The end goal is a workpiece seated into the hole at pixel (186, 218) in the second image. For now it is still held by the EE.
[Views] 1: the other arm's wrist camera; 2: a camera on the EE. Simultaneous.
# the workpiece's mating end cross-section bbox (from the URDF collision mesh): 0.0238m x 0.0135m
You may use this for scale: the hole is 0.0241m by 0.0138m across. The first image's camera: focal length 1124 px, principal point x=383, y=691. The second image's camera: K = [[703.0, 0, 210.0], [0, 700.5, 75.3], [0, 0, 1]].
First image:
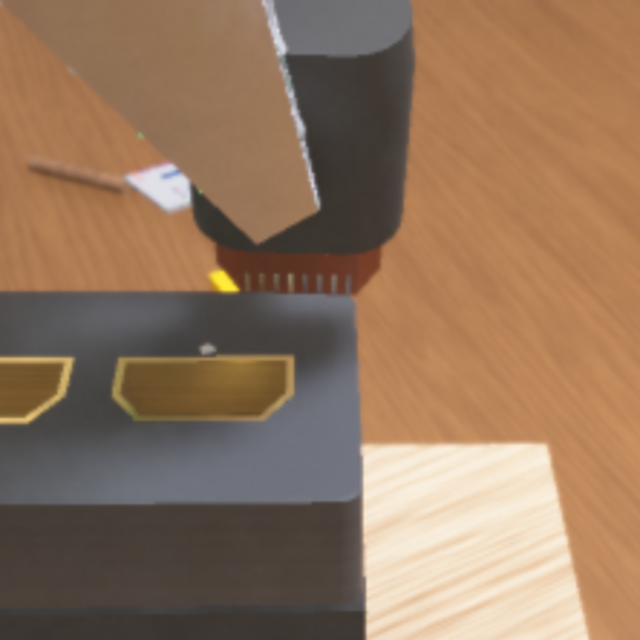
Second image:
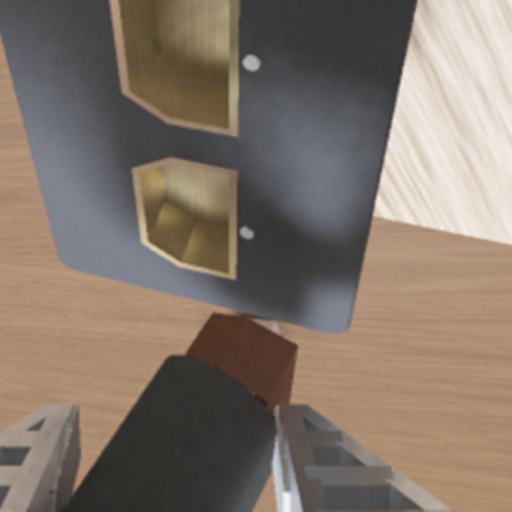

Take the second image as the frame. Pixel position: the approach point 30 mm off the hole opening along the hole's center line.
x=111, y=406
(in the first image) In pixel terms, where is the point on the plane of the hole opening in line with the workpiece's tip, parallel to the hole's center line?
x=302, y=335
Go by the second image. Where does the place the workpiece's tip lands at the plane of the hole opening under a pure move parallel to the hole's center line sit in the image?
x=270, y=291
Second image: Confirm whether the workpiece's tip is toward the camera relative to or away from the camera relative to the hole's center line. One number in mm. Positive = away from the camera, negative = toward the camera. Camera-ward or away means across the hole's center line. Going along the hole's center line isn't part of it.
11.5
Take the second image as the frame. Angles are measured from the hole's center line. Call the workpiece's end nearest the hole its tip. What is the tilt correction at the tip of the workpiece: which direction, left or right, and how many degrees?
Left, 14.8°
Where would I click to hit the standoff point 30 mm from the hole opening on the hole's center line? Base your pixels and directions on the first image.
x=179, y=184
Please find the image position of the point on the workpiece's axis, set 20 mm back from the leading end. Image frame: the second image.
x=178, y=487
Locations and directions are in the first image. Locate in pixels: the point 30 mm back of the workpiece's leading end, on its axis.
x=294, y=70
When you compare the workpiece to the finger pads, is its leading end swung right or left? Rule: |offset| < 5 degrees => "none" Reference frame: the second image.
right
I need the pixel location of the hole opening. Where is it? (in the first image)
x=203, y=388
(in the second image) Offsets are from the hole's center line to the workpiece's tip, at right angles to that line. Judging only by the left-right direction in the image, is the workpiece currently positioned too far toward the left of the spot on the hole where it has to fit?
No
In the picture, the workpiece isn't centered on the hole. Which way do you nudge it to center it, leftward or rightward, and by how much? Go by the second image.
Leftward, 16.1 mm
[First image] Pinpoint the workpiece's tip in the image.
x=299, y=260
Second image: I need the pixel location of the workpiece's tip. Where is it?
x=252, y=361
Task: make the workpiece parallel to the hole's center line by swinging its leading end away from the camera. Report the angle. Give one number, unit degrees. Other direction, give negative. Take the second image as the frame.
3.9
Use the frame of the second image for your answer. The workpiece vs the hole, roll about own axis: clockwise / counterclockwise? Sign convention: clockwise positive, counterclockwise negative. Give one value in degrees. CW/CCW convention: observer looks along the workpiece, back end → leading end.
1.0
